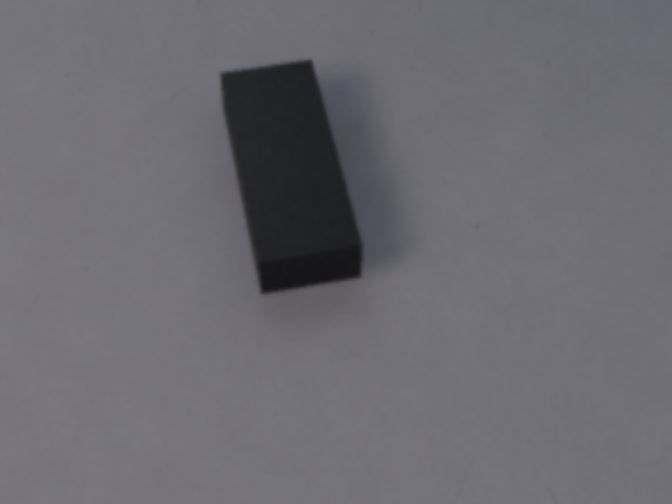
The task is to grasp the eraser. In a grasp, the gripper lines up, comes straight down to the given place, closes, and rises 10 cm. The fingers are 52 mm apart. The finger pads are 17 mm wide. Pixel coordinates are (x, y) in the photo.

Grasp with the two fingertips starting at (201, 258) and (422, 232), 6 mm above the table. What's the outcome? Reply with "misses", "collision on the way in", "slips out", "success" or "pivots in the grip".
success
